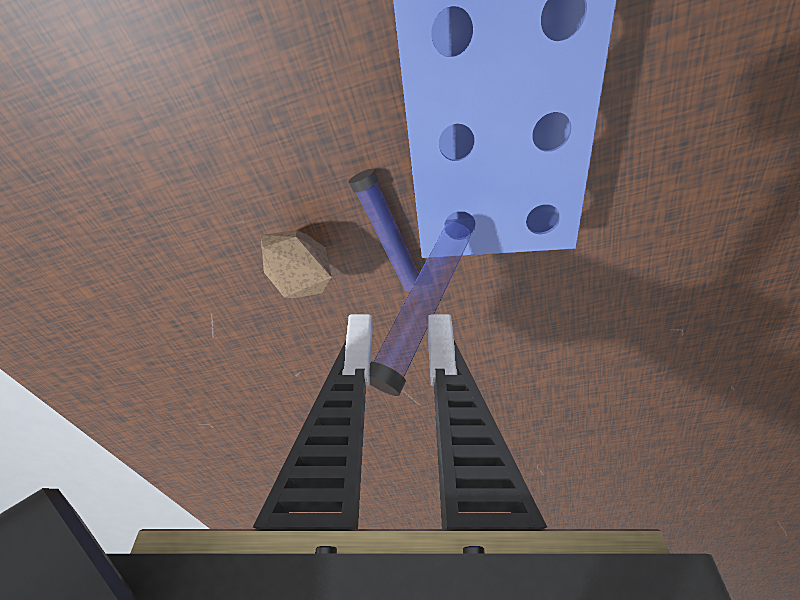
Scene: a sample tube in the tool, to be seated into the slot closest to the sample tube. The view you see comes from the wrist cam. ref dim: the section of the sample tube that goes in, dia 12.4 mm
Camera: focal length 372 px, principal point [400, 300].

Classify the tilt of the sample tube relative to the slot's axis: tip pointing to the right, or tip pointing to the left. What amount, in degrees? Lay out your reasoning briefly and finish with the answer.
Tip at [457, 231]
50 mm back along its center line: [410, 326]
If it were straight, that would be at [460, 299]
The difference has a component of 54.6 px to the left
At about 2.81 px/mm, that's 54.6 / 2.81 = 19.4 mm
Its rear end leans asin(19.4 / 50) = 23° that way, so its tip points to the right
So: 23 deg right

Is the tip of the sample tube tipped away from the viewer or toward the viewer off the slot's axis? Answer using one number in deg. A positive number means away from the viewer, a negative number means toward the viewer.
-22

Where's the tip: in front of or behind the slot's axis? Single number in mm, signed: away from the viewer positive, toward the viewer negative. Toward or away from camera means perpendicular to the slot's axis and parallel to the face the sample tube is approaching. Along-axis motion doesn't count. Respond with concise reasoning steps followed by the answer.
Tip at [457, 231], slot at [459, 225]
Gap along the axis ≈ 15.6 mm
Pushed straight in, it lands at [457, 216]
Its miss has a component of 9.4 px toward the viewer
Scale that way ≈ 1.95 px/mm
Offset = 9.4 / 1.95 = 4.8 mm
So: -4.8

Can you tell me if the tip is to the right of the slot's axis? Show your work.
Tip at [457, 231], slot at [459, 225]
Gap along the axis ≈ 15.6 mm
Pushed straight in, it lands at [457, 216]
Its miss has a component of 2.4 px to the left
Scale that way ≈ 2.14 px/mm
Offset = 2.4 / 2.14 = 1.1 mm
So: no

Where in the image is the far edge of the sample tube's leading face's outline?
[459, 240]

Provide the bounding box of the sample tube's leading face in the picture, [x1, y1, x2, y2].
[445, 222, 469, 240]

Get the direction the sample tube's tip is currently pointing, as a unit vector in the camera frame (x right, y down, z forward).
[0.43, -0.80, 0.42]
